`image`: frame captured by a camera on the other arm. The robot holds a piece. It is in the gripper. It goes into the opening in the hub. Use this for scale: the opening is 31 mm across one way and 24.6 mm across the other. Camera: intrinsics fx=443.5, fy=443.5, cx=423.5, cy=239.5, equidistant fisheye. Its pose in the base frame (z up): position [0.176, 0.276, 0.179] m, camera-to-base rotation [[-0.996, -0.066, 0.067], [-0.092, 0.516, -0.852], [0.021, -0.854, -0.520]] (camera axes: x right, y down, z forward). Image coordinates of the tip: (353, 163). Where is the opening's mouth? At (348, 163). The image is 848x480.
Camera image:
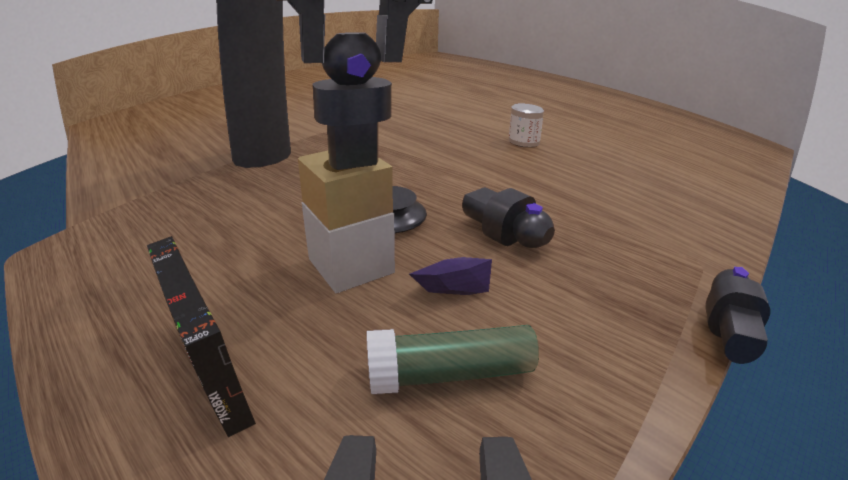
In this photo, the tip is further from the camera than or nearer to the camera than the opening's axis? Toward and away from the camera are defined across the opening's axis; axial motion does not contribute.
Nearer
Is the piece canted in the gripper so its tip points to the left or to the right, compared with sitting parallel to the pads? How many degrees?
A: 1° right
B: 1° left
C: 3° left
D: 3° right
D
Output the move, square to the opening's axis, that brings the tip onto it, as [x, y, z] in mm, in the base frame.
[5.1, -6.9, 0.0]
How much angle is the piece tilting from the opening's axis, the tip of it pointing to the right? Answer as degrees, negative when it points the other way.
-1
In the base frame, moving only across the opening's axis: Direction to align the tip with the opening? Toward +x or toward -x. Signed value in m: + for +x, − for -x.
0.005
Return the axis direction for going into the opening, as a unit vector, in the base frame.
[0.00, 0.00, -1.00]
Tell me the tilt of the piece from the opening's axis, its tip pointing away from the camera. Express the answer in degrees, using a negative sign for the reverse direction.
-1
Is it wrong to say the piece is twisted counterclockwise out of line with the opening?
Yes
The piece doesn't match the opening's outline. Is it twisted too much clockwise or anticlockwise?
clockwise
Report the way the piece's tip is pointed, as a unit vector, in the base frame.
[0.01, 0.02, -1.00]
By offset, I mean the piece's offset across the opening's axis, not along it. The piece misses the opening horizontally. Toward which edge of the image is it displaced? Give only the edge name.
right
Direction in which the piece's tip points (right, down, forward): [-0.03, 0.86, 0.51]
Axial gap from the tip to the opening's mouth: 0.003 m
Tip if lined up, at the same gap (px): (348, 158)
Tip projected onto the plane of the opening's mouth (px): (353, 167)
